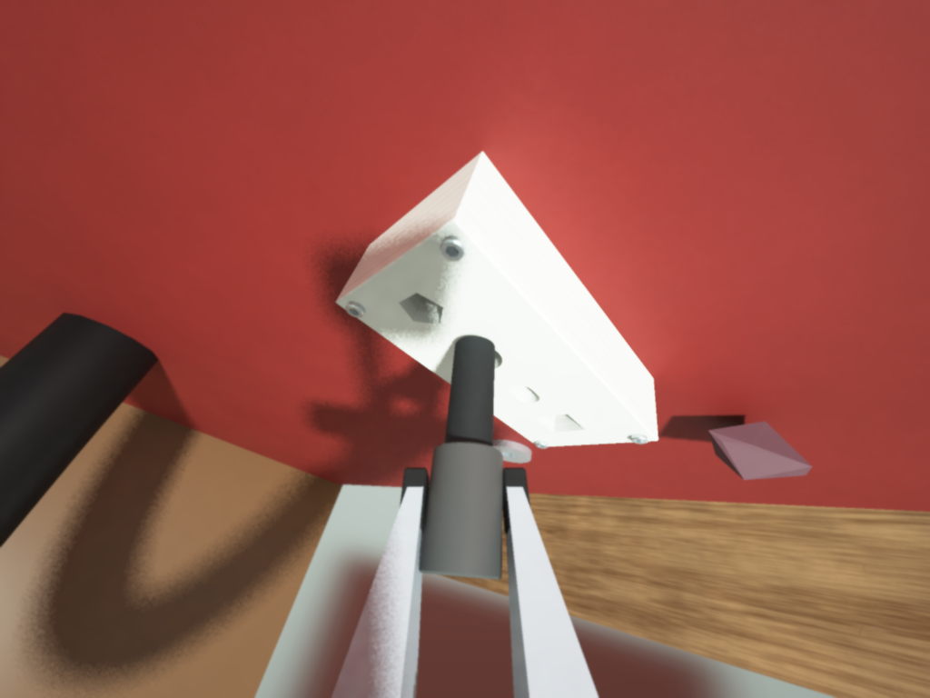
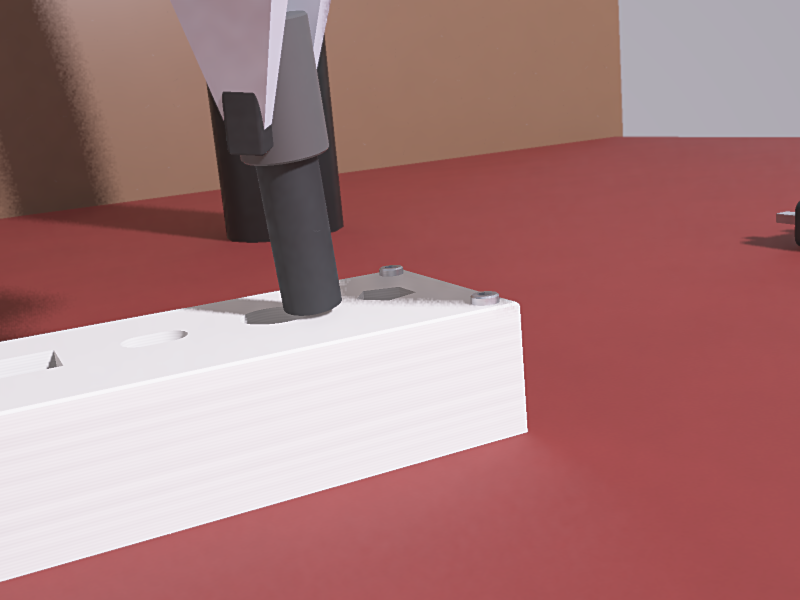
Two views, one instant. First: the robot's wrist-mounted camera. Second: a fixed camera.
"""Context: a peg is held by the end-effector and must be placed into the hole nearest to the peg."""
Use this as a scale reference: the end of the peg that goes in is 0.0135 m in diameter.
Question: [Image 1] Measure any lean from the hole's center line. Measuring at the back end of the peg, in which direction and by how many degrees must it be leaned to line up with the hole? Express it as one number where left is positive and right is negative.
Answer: +9.3°
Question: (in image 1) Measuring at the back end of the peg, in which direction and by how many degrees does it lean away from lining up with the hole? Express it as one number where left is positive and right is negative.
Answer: -9.3°
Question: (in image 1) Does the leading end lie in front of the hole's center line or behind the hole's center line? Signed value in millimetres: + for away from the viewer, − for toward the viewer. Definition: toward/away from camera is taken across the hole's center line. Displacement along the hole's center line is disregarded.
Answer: -8.7
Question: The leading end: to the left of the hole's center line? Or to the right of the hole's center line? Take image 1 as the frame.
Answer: left
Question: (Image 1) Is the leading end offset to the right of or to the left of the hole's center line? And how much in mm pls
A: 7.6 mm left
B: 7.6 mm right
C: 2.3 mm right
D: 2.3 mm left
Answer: D
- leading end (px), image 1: (475, 347)
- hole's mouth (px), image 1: (479, 357)
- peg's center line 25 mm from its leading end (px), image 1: (470, 418)
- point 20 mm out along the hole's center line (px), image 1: (466, 407)
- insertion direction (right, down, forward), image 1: [0.23, -0.81, 0.54]
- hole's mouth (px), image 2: (275, 315)
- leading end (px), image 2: (312, 303)
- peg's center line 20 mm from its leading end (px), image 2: (297, 220)
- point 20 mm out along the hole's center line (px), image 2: (265, 229)
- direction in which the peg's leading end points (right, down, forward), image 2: [0.13, 0.92, 0.37]
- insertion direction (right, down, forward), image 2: [0.09, 0.97, 0.23]
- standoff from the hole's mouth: 2.2 mm
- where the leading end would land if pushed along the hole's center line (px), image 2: (313, 313)
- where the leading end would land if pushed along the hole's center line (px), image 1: (476, 342)
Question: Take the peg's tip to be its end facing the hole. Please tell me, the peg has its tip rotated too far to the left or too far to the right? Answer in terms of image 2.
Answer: Too far to the right.
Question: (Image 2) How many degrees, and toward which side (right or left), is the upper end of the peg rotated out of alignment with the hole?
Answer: 3.8° to the left
